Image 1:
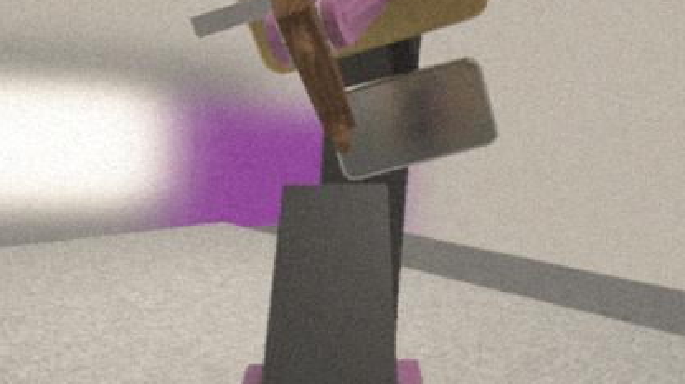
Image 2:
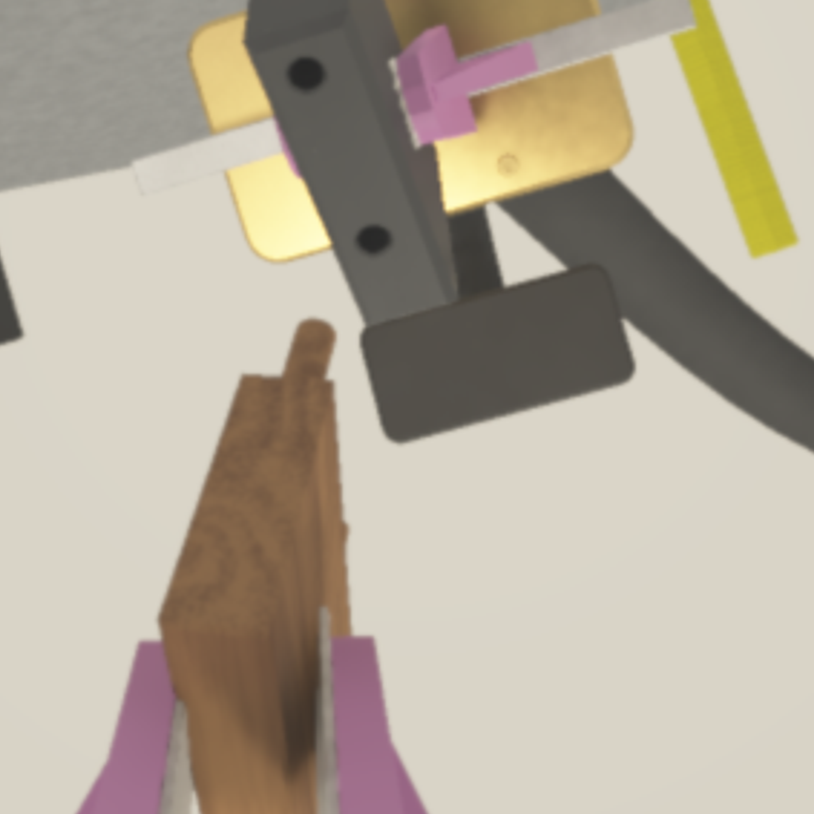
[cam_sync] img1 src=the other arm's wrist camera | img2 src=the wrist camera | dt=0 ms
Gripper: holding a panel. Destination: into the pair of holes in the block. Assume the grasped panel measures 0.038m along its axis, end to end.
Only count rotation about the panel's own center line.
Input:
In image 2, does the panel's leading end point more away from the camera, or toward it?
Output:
Away

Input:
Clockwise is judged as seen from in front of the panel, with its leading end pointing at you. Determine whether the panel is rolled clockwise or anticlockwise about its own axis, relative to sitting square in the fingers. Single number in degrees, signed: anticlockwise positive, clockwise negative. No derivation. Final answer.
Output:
-5

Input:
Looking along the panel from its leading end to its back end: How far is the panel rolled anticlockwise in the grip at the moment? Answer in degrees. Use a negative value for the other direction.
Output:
-5
